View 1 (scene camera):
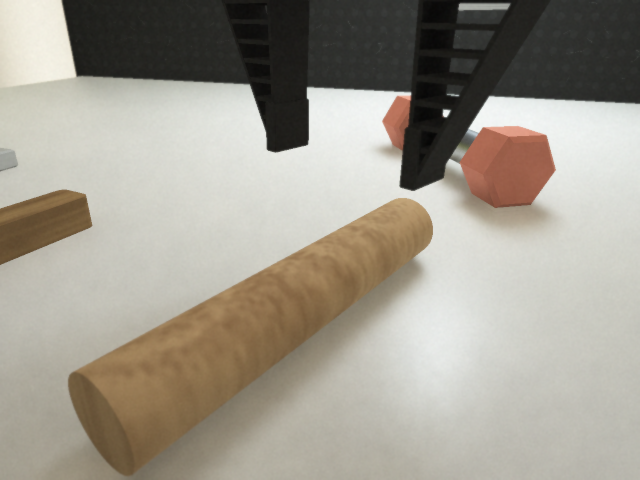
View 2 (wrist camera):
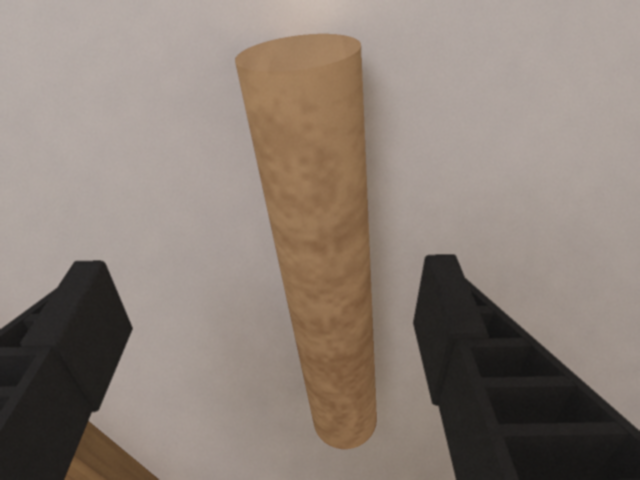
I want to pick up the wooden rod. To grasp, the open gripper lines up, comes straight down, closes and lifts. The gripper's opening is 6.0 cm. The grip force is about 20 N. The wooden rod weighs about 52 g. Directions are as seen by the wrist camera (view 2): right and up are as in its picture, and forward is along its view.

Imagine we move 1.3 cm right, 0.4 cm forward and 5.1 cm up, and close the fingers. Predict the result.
It's held firmly, and lifts cleanly.
